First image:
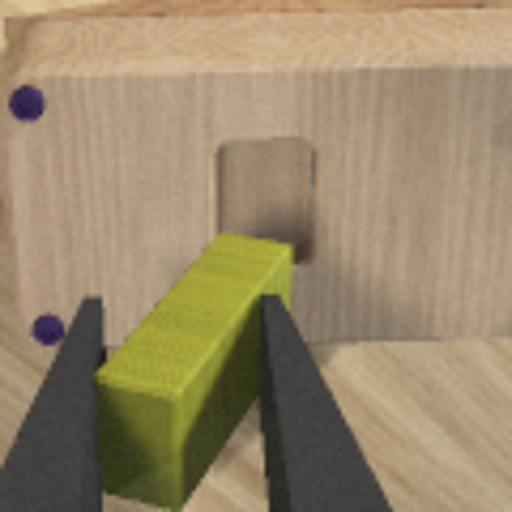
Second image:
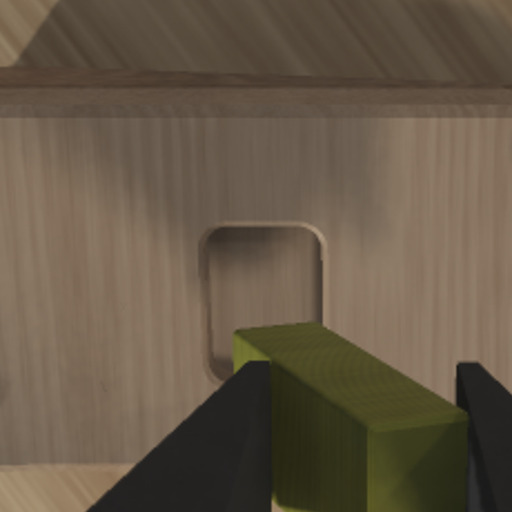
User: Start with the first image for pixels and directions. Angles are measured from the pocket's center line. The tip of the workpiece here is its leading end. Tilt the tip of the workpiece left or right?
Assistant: Left
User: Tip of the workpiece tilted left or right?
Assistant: Right
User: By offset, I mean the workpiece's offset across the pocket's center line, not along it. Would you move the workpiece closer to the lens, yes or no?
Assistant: No
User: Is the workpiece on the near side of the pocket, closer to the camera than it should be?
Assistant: Yes
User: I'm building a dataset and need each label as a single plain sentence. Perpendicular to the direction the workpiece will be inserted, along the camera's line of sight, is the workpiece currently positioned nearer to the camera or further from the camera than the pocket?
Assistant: It is positioned nearer to the camera.
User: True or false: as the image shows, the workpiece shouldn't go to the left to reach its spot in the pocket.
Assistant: True
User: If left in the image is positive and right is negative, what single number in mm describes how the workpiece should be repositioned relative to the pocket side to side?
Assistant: -3.0 mm
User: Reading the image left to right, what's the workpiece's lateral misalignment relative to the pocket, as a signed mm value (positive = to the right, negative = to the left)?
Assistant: -3.0 mm
